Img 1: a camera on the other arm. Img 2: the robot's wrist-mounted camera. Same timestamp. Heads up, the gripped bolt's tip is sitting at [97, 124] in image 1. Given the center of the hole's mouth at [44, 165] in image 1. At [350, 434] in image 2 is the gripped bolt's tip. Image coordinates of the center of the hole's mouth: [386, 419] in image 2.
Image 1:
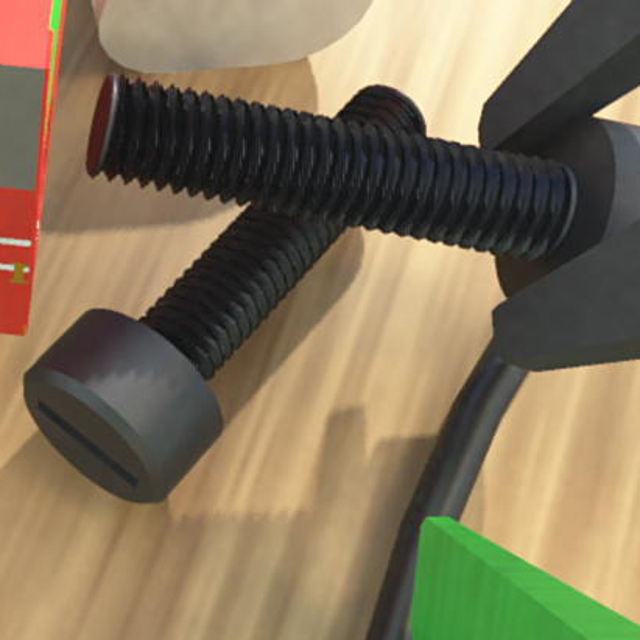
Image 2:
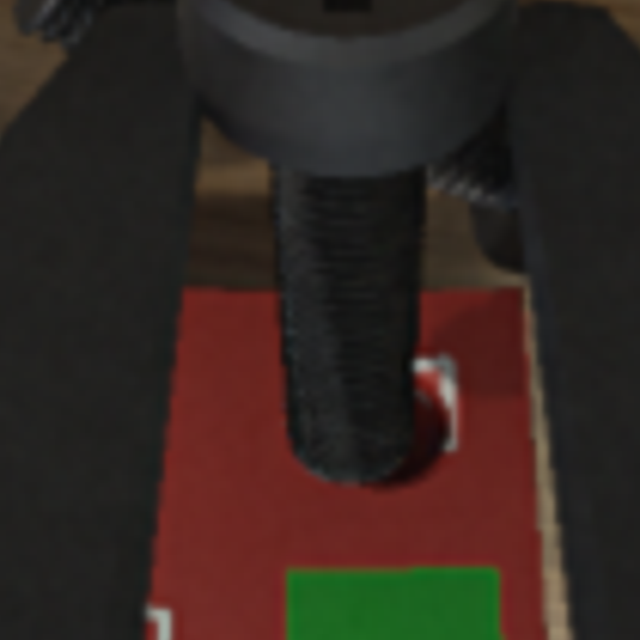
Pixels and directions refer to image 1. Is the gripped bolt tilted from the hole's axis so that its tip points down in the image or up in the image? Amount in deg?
5° up
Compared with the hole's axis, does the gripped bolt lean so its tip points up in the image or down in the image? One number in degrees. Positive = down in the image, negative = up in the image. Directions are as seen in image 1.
-5
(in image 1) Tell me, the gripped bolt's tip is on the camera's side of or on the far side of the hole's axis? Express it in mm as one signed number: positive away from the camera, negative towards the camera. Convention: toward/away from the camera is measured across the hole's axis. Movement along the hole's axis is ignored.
-0.9
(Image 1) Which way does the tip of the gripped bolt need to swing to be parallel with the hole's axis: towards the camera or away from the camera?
away
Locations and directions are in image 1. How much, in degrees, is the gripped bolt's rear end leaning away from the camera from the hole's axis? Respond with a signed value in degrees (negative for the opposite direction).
6
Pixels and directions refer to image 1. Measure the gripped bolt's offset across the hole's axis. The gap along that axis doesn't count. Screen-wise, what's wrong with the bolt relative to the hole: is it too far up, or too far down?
It's too far up on the screen.
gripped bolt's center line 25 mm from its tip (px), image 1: [312, 166]
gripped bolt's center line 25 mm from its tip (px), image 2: [349, 287]
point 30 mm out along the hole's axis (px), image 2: [391, 286]
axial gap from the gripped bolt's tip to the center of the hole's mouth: 5.4 mm
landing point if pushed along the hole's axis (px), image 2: [350, 454]
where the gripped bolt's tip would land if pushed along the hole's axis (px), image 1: [49, 120]
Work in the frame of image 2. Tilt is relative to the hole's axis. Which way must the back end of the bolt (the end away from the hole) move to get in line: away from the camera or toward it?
Toward it
